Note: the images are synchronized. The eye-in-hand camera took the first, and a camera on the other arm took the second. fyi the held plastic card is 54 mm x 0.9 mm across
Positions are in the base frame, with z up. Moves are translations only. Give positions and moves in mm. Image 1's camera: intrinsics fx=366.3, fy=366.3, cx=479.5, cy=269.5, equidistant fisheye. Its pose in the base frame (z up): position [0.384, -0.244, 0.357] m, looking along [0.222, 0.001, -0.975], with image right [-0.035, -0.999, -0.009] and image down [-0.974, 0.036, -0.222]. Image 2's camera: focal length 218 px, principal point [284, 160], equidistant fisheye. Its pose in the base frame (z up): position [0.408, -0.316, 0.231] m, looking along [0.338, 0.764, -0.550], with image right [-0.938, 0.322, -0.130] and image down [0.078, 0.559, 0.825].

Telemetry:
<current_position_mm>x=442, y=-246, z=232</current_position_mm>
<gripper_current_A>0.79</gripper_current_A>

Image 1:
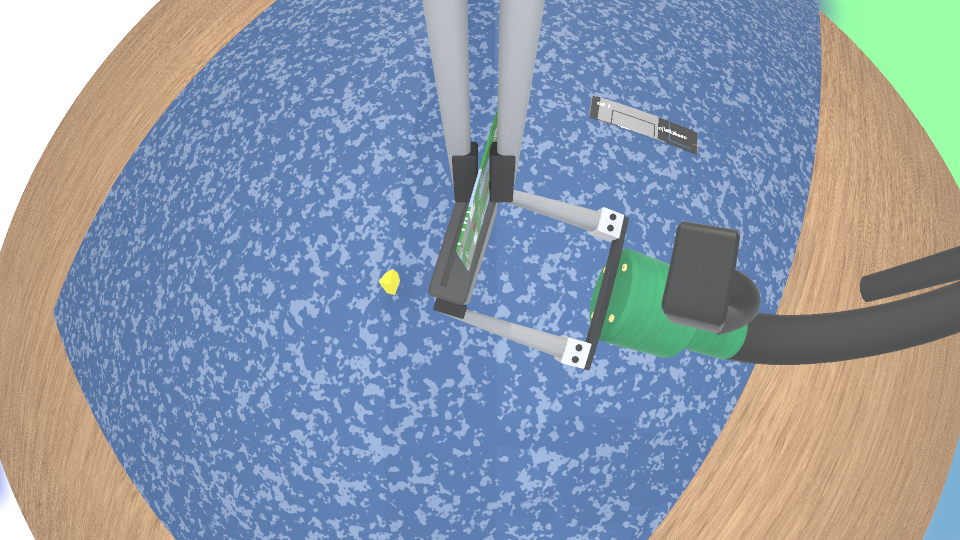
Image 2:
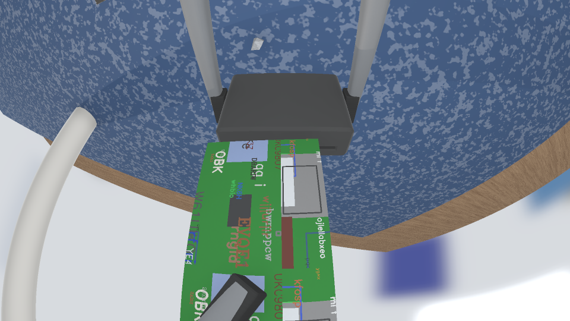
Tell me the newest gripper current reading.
0.79 A
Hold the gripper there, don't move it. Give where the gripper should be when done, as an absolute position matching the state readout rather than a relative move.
x=442, y=-246, z=232
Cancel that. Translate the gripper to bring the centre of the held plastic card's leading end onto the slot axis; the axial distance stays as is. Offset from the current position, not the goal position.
x=-7, y=13, z=-1
